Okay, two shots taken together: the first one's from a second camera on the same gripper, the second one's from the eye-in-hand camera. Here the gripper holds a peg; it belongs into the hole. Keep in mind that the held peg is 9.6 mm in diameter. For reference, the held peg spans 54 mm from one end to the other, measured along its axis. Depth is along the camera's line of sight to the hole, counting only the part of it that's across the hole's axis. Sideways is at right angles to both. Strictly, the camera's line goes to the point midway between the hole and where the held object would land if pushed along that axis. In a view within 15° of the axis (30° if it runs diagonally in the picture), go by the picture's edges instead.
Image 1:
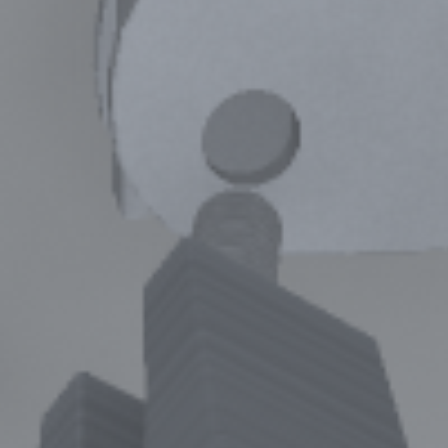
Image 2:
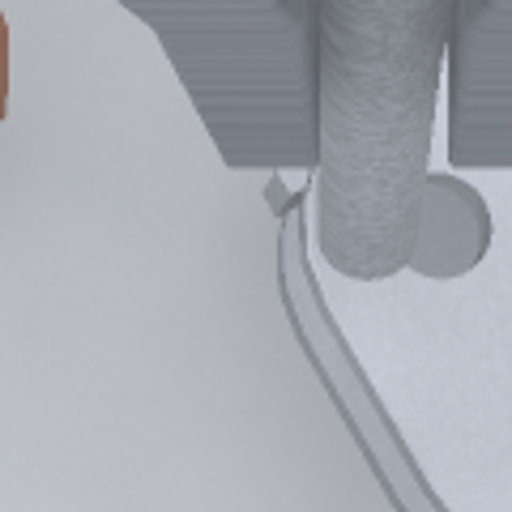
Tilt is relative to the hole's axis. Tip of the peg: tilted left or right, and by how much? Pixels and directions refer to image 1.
Right by 14°

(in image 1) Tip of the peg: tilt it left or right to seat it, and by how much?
Left by 14°

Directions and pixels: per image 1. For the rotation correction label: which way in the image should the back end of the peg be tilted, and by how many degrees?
Right, 14°

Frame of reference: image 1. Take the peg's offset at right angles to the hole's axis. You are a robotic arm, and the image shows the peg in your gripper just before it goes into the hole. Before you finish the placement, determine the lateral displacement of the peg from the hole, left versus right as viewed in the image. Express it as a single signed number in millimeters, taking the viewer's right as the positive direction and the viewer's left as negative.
-5.7 mm

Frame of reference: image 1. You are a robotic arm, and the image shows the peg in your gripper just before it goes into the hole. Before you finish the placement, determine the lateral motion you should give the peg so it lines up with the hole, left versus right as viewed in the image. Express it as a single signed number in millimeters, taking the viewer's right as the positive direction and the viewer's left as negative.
+5.7 mm

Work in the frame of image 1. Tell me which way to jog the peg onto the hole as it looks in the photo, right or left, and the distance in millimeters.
Right, 5.7 millimeters

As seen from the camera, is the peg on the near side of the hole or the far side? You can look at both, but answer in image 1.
far
